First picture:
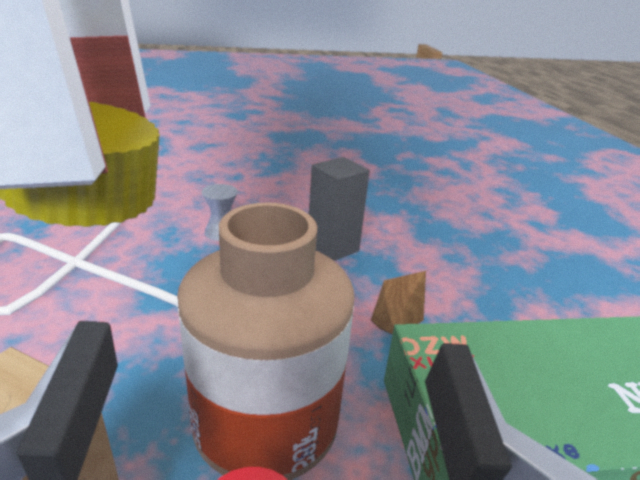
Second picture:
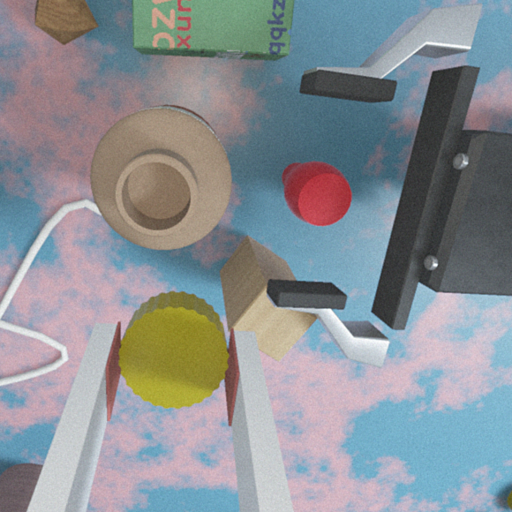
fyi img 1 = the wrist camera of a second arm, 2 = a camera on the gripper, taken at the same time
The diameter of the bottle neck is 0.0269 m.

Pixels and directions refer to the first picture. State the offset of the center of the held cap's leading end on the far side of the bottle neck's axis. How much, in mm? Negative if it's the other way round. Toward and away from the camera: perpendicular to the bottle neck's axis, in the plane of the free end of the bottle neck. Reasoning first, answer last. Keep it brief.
The first picture: leading end at [82, 191], bottle neck at [268, 224]
The second picture: leading end at [176, 337], bottle neck at [156, 197]
Let g be the gap along the axis, d the offset away from the first picture's camera, and s the offset to the right in the first picture
s ≈ -44.3 mm
In the first picture it looks 6.9 mm out along the axis: 0.87 g + 0.48 d + 0.1 s = 6.9
In the second picture it looks 22.0 mm across the axis (right is positive): -0.87 d - 0.48 s = 22.0
Solving: g = 13.5 mm, d = -0.8 mm
Answer: -0.8
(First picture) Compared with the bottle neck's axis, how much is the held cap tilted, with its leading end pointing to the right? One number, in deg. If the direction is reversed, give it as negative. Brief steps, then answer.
Leading end at [82, 191]
10 mm back along its center line: [81, 151]
If it were straight, that would be at [73, 151]
The difference has a component of 8.2 px to the right
At about 4.91 px/mm, that's 8.2 / 4.91 = 1.7 mm
Its tail end leans asin(1.7 / 10) = 10° that way, so its leading end points to the left
Answer: -10
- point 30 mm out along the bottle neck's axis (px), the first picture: [269, 115]
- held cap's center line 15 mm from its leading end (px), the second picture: [173, 357]
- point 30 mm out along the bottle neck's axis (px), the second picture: [146, 224]
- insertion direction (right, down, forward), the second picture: [-0.02, -0.38, 0.92]
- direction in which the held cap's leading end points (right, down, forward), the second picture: [-0.02, -0.22, 0.97]
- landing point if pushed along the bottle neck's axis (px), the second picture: [177, 318]
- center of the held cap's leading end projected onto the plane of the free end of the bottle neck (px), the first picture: [92, 239]
